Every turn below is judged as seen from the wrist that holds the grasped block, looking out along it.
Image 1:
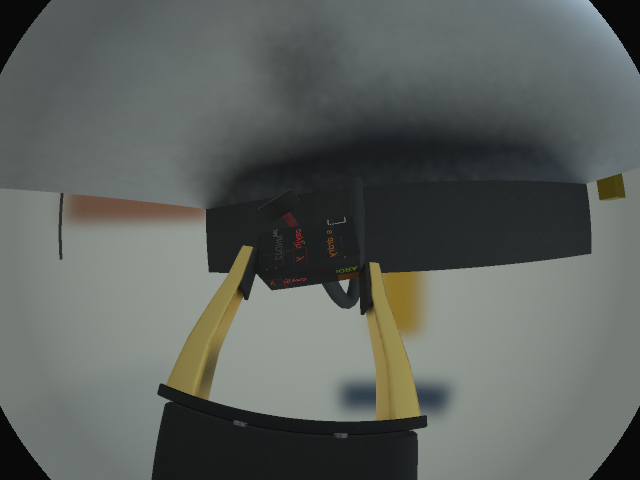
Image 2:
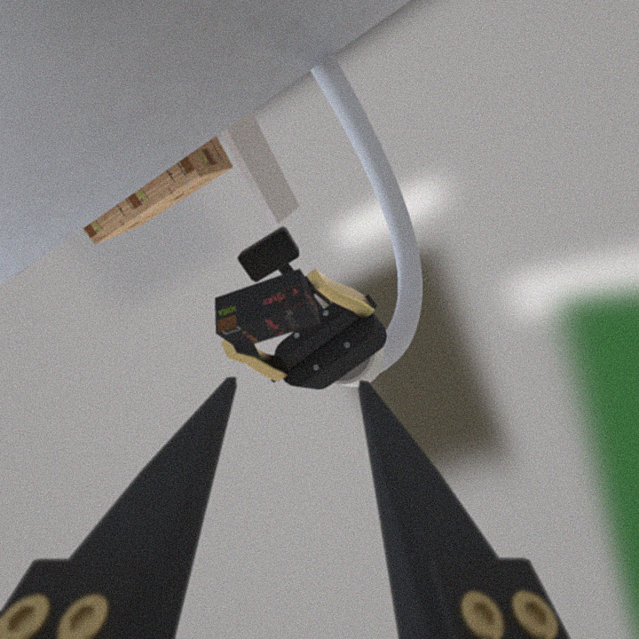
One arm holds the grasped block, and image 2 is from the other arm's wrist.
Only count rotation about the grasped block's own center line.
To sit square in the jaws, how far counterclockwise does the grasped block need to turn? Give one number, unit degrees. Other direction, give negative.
-17
